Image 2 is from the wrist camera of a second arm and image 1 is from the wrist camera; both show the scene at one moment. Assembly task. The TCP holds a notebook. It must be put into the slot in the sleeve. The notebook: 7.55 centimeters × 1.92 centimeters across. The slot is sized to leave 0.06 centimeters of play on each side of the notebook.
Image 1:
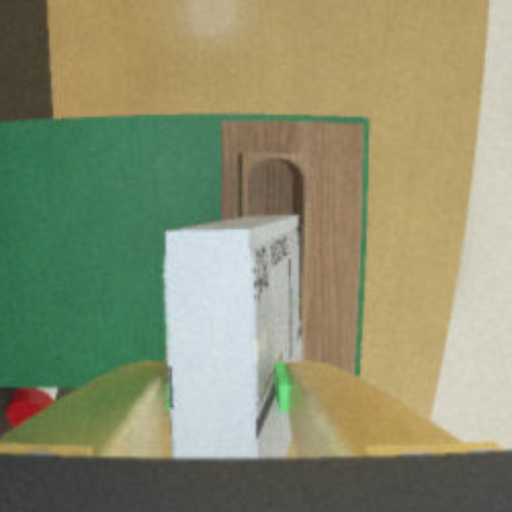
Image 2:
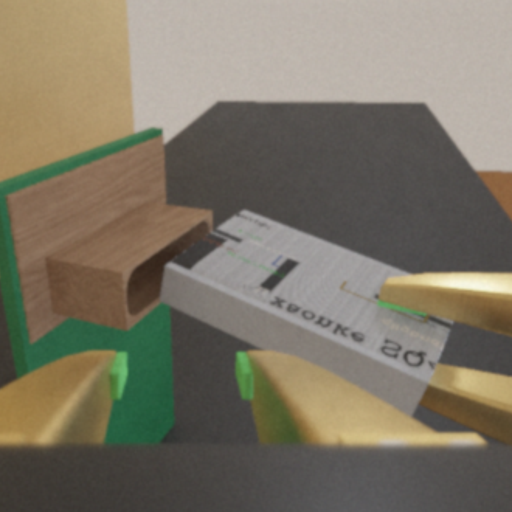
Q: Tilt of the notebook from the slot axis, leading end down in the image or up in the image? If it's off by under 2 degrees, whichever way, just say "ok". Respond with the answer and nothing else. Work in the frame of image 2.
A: up

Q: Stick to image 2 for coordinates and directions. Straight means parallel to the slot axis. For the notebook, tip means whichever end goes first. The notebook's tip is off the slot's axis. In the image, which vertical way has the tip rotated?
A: Up

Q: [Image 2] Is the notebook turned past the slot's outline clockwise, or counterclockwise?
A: counterclockwise

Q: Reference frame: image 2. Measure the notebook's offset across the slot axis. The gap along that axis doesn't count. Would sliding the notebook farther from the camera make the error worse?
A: Yes

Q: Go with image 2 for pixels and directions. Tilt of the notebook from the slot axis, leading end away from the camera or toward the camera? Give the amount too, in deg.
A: 3 degrees toward

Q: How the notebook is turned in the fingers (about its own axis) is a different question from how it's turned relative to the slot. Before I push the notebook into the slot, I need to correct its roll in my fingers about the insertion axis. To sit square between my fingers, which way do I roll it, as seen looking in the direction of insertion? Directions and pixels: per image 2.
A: Clockwise

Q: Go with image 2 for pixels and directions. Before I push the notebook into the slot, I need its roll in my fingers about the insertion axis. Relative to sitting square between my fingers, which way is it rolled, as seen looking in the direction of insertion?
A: Counterclockwise
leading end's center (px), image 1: (275, 317)
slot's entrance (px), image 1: (275, 261)
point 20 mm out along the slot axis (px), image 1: (280, 270)
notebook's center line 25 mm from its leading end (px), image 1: (266, 330)
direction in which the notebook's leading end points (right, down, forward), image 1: [0.20, -0.20, 0.96]
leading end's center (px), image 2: (206, 251)
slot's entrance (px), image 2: (174, 264)
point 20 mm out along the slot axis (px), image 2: (215, 272)
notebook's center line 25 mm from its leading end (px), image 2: (254, 271)
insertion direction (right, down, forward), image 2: [-0.89, -0.19, 0.41]
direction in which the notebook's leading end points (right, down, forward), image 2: [-0.85, -0.40, 0.34]
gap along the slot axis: 6.0 mm
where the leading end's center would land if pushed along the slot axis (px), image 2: (194, 249)
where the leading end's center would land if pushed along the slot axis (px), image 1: (274, 313)

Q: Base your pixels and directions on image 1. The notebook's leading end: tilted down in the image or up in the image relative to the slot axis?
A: down

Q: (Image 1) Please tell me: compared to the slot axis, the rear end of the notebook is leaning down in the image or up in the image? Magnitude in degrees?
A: 3 degrees up

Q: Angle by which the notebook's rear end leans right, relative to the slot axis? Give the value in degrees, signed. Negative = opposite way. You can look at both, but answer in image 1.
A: -13

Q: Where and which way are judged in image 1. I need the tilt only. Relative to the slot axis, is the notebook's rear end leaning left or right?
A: left
